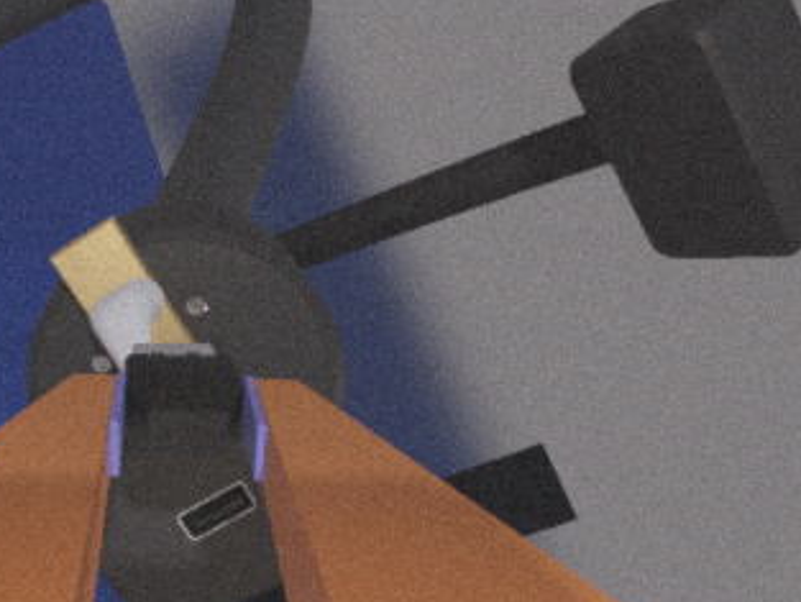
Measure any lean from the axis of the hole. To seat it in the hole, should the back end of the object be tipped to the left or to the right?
left

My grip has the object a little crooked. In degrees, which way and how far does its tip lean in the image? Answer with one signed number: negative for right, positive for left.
3°

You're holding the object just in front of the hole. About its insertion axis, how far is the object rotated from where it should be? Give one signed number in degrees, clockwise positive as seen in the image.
+34°

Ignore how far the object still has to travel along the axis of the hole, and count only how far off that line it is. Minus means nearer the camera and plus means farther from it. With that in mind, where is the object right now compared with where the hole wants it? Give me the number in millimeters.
-31.7 mm

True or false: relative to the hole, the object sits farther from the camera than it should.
False

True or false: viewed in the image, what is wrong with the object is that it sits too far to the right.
False

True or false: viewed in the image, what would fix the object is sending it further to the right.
True
